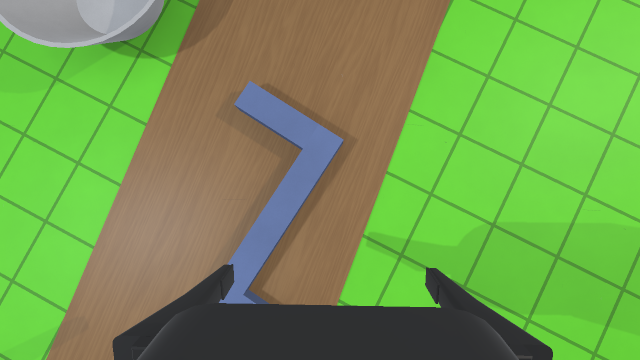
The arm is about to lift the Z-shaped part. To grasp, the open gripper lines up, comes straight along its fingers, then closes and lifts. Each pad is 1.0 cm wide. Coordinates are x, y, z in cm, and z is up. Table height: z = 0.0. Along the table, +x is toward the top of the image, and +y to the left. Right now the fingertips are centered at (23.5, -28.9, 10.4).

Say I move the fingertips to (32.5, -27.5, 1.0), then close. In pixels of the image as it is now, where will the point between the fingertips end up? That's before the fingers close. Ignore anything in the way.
(310, 137)

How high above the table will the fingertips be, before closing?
1.0 cm

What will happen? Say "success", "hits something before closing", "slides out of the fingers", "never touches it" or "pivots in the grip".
success

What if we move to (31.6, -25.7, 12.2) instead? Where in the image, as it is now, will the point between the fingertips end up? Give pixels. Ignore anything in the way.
(260, 106)

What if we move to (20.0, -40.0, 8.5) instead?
(532, 332)
